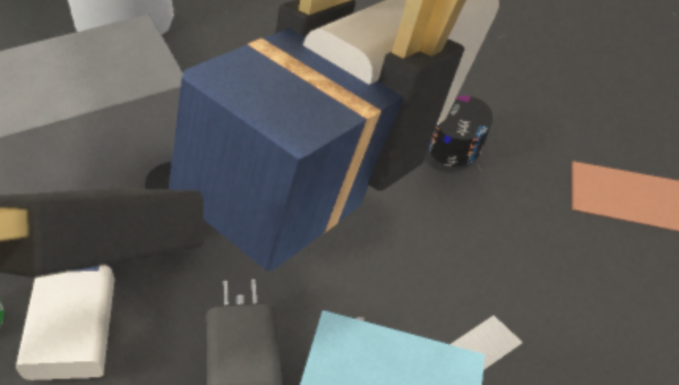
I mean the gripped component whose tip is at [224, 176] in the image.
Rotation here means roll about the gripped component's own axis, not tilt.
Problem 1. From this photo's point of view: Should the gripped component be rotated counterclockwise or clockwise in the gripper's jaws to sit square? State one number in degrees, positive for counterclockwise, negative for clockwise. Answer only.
+4.9
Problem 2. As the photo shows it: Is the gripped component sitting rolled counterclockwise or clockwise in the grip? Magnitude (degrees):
4.9 degrees clockwise
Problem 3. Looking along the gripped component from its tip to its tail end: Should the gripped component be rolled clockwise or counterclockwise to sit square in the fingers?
counterclockwise
